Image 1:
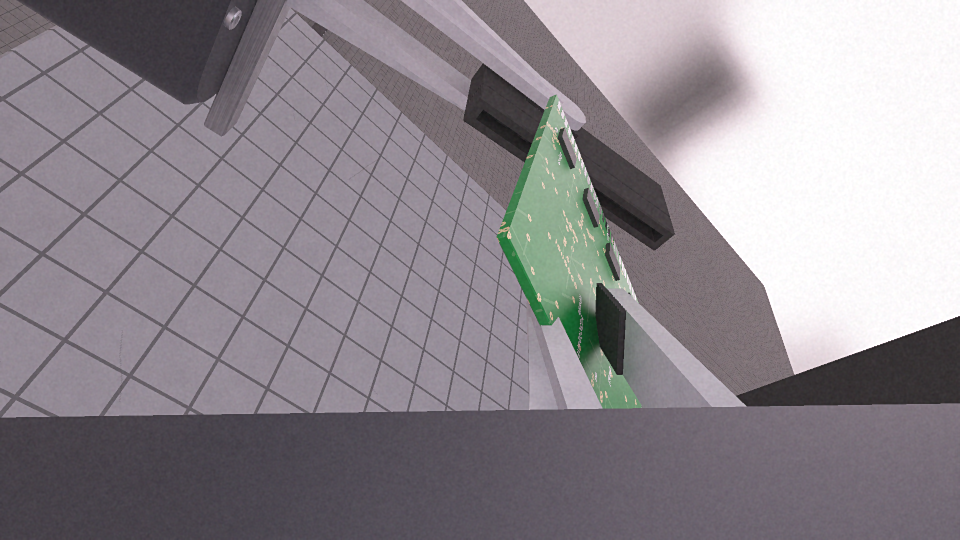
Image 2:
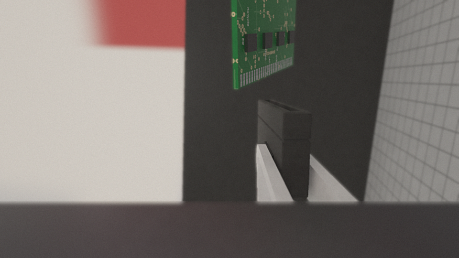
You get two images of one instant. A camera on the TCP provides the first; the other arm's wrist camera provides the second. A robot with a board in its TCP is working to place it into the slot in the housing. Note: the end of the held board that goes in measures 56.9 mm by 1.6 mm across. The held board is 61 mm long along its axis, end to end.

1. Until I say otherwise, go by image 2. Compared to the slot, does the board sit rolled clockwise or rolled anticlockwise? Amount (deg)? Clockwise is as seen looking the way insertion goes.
Clockwise, 28°
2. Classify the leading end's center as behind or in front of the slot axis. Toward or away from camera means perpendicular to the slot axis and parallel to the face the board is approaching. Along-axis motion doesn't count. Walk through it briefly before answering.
Image 2: leading end at (269, 74), slot at (277, 103)
Image 1: leading end at (598, 208), slot at (575, 181)
Let g be the gap along the axis, d the offset away from image 2's camera, and s the offset to the right in image 2
s ≈ -2.9 mm
In image 2 it looks 11.0 mm out along the axis: 1.0 g + 0.06 d = 11.0
In image 1 it looks 7.0 mm out along the axis: 0.54 g + 0.69 d + 0.48 s = 7.0
Solving: g = 10.8 mm, d = 3.7 mm
So: Behind
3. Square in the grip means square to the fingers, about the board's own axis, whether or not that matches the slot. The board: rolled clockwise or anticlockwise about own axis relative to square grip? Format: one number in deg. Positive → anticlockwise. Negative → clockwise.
25
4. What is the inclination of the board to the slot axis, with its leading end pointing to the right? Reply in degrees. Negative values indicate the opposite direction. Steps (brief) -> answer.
Leading end at (269, 74)
20 mm back along its center line: (271, 17)
If it were straight, that would be at (271, 18)
The difference has a component of 0.1 px to the right
At about 2.82 px/mm, that's 0.1 / 2.82 = 0.0 mm
Its tail end leans asin(0.0 / 20) = 0° that way
So: 0
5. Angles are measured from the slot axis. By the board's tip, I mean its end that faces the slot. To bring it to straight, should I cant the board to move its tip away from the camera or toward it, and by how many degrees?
Tip toward the camera, 11°
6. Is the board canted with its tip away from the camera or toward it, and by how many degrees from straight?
Tip away from the camera, 11°
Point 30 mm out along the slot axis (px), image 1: (582, 258)
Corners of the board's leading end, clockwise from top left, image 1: (551, 100), (558, 97), (637, 300), (631, 302)
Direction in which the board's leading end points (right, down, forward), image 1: [0.21, -0.54, 0.82]
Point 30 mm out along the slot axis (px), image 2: (279, 18)
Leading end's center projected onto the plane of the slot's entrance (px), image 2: (269, 103)
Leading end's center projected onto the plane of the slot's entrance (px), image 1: (594, 183)
